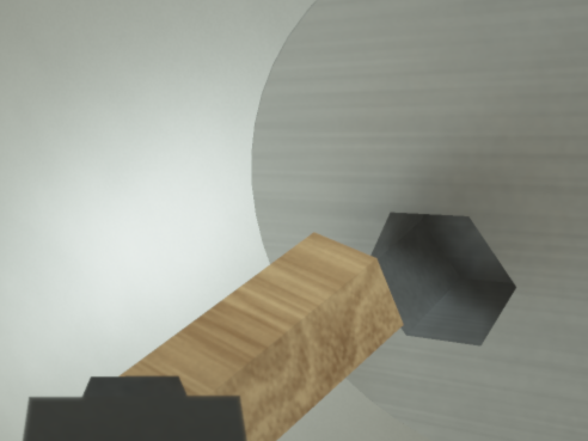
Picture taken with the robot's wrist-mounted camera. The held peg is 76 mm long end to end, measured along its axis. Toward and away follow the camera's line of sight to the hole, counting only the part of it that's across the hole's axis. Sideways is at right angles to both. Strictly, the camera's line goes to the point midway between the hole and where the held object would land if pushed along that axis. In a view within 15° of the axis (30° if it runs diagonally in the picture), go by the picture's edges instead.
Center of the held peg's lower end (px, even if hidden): (342, 294)
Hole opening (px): (435, 279)
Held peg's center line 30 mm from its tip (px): (234, 383)
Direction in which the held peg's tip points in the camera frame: [0.68, -0.47, 0.56]

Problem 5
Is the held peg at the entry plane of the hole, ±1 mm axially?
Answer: No
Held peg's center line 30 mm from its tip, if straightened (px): (248, 378)
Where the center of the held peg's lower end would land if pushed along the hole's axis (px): (381, 260)

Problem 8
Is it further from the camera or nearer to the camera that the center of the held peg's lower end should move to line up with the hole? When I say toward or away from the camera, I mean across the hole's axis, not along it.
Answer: Nearer

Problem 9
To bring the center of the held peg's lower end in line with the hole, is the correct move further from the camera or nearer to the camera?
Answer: Nearer

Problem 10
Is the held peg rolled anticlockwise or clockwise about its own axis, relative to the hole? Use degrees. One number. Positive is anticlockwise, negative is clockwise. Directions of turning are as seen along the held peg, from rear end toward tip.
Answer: -16

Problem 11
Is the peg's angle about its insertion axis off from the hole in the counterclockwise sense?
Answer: No.

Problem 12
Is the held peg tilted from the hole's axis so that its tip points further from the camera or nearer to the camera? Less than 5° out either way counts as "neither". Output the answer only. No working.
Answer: Nearer

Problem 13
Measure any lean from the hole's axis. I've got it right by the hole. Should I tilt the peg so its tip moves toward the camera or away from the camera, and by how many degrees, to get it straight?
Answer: Tip away from the camera, 7°
